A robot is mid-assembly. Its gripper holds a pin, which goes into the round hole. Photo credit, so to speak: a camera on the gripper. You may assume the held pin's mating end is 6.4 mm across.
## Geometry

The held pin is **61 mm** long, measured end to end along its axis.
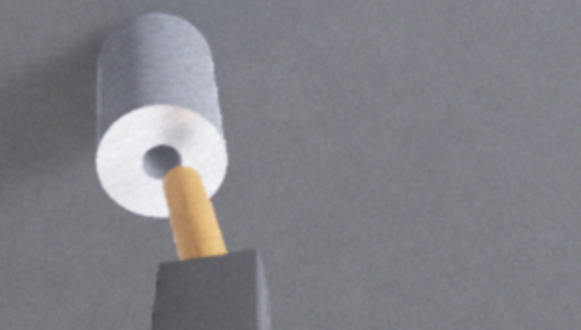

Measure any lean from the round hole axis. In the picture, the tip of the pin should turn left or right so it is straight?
right

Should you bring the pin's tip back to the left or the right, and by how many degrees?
The right, 5°
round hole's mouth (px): (161, 162)
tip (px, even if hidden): (181, 182)
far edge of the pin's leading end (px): (183, 195)
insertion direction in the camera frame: [-0.05, -0.56, 0.83]
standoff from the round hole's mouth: 6 mm
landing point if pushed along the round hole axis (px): (179, 160)
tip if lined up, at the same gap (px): (163, 184)
